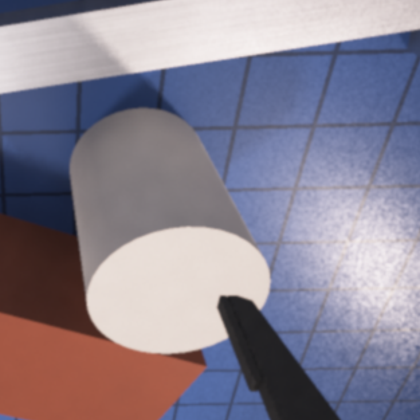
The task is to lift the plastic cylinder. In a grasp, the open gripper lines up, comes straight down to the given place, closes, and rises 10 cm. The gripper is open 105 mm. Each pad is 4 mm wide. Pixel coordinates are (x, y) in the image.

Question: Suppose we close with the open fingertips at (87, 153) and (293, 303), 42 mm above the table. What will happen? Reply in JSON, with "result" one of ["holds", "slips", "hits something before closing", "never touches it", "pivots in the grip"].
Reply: {"result": "holds"}
